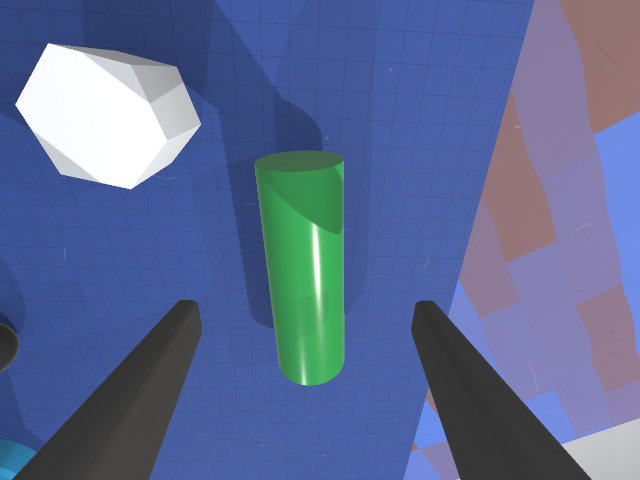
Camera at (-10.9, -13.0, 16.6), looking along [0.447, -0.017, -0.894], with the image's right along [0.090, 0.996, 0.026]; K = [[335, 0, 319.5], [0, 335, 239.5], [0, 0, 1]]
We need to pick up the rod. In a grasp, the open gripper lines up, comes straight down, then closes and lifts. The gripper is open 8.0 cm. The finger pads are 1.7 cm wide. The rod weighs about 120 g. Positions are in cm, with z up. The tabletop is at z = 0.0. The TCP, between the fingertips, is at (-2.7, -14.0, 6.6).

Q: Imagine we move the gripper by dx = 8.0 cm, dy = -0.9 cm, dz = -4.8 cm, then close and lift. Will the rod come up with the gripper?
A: No

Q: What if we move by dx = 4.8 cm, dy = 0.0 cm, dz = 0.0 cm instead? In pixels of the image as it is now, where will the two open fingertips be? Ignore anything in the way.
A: (227, 402) and (409, 401)

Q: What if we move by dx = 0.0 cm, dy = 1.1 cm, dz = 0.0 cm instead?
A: (228, 313) and (441, 313)

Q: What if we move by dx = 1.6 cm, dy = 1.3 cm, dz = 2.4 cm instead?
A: (231, 396) and (470, 395)

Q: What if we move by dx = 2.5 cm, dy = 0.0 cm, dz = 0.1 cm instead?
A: (214, 366) and (411, 366)
